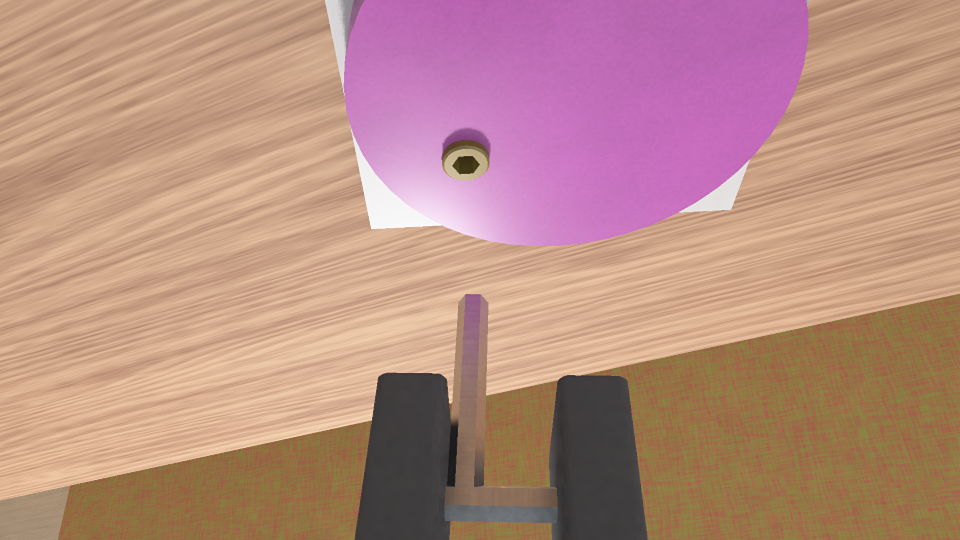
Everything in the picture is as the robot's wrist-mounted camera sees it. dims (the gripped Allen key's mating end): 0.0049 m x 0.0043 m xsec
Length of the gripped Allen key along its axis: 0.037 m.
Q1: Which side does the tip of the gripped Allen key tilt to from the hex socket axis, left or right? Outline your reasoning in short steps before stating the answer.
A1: Tip at [473, 301]
30 mm back along its center line: [465, 472]
If it were straight, that would be at [484, 478]
The difference has a component of 18.2 px left
At about 7.32 px/mm, that's 18.2 / 7.32 = 2.5 mm
Its back end leans asin(2.5 / 30) = 5° that way, so its tip points right
Answer: Right
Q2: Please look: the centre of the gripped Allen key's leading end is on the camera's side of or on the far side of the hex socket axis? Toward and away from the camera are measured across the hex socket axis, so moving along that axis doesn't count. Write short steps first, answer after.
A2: Tip at [473, 301], hex socket at [466, 165]
Gap along the axis ≈ 29.1 mm
Pushed straight in, it lands at [465, 175]
Its miss has a component of 10.6 px away from the camera
Scale that way ≈ 3.89 px/mm
Offset = 10.6 / 3.89 = 2.7 mm
Answer: Far side
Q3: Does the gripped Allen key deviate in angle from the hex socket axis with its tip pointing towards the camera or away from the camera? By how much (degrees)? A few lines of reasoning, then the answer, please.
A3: Tip at [473, 301]
30 mm back along its center line: [465, 472]
If it were straight, that would be at [484, 478]
The difference has a component of 5.9 px towards the camera
At about 2.9 px/mm, that's 5.9 / 2.9 = 2.0 mm
Its back end leans asin(2.0 / 30) = 4° that way, so its tip points away from the camera
Answer: 4° away
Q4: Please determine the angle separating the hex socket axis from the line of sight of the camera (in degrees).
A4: 44
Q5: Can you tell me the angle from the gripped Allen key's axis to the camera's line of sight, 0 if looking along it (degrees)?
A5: 51
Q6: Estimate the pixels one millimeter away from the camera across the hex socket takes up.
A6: 4.0
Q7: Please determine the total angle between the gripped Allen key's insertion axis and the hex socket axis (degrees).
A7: 6
